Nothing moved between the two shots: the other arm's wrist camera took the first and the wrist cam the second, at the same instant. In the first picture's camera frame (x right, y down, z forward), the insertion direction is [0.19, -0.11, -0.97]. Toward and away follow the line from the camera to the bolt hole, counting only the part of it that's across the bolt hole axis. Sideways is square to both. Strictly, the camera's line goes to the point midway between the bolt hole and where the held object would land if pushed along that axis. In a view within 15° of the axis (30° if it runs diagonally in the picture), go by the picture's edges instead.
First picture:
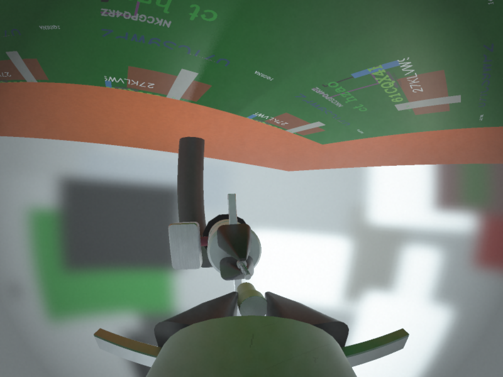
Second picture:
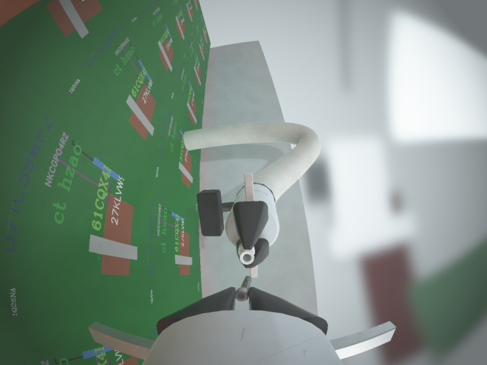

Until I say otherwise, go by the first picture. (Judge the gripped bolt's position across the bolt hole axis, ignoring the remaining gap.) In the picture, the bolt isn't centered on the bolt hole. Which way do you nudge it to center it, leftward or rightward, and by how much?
Leftward, 5.3 mm
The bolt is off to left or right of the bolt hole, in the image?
Right
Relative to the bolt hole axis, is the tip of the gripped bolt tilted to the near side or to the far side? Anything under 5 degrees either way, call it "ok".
far side
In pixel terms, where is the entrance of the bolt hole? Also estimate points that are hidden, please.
[245, 290]
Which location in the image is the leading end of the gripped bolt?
[248, 277]
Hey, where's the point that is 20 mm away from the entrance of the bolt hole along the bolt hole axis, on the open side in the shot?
[240, 279]
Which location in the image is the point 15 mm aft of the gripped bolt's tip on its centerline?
[243, 268]
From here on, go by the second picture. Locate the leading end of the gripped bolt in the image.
[248, 278]
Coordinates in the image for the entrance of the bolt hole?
[247, 258]
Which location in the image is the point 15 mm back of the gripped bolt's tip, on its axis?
[244, 288]
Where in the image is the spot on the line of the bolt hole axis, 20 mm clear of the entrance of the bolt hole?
[247, 268]
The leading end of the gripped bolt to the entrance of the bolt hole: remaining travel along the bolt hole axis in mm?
24.8 mm
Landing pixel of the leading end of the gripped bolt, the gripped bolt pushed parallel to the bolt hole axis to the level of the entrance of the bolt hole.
[247, 264]
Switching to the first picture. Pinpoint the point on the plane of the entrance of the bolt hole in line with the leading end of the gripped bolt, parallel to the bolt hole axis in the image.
[255, 290]
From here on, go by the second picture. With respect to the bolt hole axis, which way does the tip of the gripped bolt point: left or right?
right
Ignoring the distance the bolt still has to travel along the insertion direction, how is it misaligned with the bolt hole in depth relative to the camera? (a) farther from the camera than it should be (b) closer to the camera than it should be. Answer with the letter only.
a
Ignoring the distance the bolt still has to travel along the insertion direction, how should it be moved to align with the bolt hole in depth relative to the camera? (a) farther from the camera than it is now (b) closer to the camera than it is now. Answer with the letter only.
b
